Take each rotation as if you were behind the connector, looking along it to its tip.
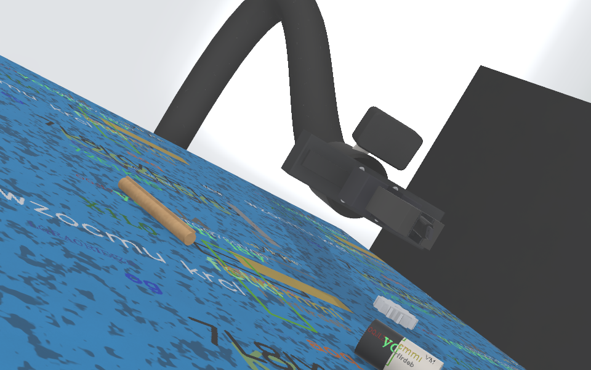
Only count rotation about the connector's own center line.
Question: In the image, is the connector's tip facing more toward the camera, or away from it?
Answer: Toward
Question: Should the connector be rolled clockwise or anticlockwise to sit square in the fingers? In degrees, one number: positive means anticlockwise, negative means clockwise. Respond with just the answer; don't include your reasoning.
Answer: 22
